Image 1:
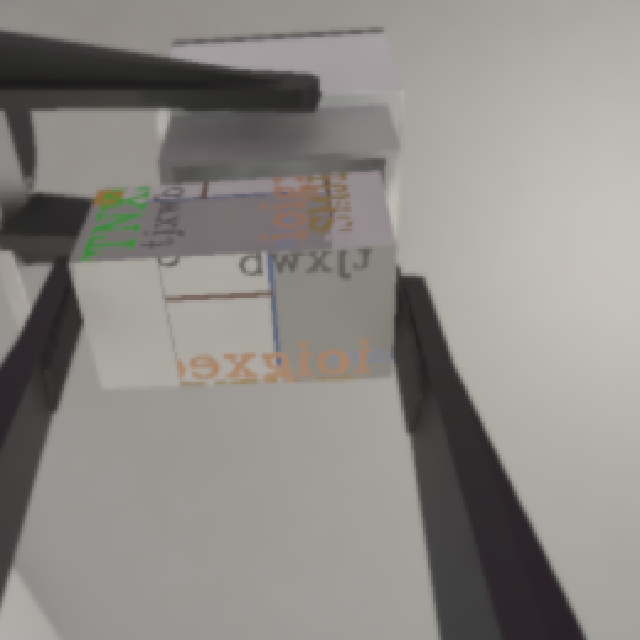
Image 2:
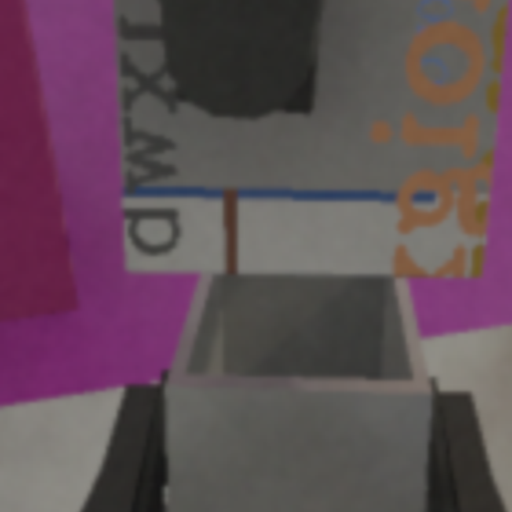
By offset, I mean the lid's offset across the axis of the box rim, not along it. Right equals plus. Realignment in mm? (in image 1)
7 mm

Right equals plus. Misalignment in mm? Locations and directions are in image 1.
-7 mm

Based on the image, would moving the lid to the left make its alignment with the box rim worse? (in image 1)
Yes

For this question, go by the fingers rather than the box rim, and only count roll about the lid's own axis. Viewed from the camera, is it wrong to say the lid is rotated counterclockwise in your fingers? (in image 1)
No

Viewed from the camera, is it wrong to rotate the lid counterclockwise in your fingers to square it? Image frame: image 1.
Yes

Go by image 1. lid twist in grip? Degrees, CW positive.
-8°
